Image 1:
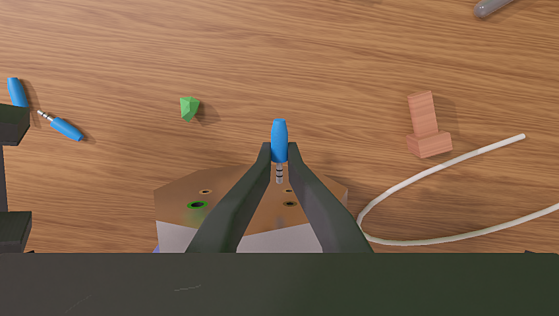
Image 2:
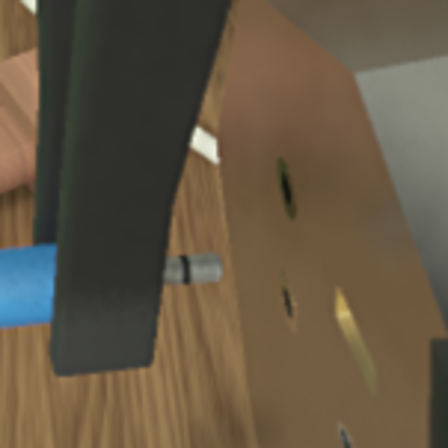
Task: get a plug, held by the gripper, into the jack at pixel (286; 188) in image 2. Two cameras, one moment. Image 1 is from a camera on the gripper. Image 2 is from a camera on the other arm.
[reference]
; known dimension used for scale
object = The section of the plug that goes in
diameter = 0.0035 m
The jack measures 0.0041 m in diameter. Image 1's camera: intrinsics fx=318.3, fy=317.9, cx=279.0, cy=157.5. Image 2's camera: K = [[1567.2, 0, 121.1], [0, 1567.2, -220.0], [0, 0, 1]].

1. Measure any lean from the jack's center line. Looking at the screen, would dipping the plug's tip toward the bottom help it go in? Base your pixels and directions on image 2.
No
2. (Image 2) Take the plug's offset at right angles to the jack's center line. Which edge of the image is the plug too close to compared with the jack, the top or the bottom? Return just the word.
bottom
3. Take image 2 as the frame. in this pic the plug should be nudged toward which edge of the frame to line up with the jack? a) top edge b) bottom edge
a
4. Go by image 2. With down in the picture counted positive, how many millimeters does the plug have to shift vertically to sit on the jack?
-8 mm
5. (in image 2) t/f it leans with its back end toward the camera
true
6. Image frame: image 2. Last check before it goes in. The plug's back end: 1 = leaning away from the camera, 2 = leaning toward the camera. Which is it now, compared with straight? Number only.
2
